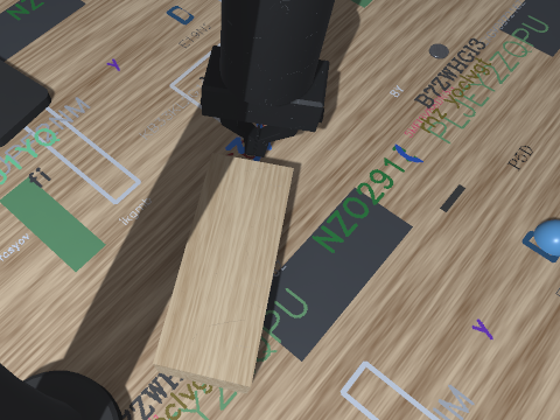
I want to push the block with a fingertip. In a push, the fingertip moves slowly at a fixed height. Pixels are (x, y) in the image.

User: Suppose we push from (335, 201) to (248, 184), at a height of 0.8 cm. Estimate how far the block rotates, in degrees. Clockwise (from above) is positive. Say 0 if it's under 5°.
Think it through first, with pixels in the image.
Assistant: In the image, it goes mostly left.
The center of mass is at (228, 267). Projected to the push's height, it's at (228, 272).
The push's line passes above the center of mass.
Pushing left, above the center of mass, turns it counterclockwise.
Answer: -25
